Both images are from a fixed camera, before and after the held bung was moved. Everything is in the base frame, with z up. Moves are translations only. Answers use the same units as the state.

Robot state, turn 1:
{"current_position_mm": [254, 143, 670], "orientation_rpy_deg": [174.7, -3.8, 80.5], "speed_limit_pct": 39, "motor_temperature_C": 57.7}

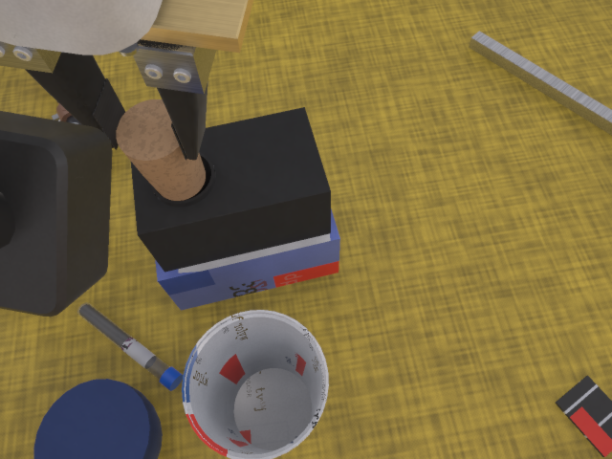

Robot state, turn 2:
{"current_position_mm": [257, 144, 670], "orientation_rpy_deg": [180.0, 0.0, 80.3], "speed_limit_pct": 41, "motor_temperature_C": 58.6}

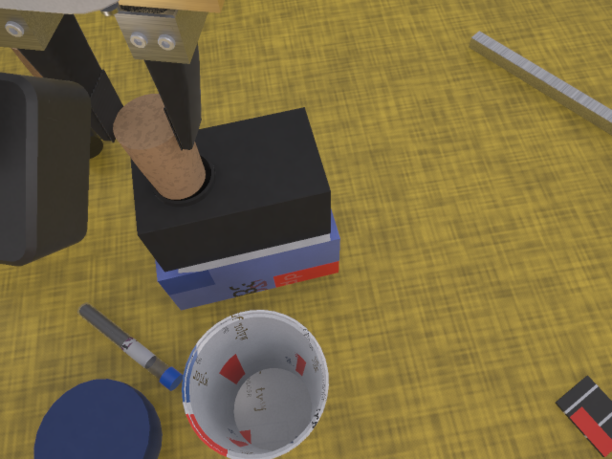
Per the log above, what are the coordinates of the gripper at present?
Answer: [257, 144, 670]
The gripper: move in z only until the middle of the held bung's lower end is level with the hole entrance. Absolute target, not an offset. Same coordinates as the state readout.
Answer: [257, 144, 668]
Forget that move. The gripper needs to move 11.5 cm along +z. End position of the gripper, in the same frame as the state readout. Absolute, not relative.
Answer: [257, 144, 785]
